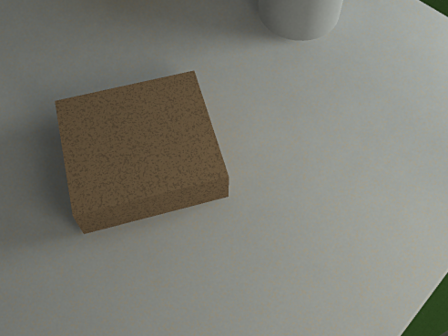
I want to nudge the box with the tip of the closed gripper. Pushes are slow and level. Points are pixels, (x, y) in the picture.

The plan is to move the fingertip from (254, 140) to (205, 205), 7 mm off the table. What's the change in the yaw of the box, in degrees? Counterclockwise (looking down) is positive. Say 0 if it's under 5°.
-23
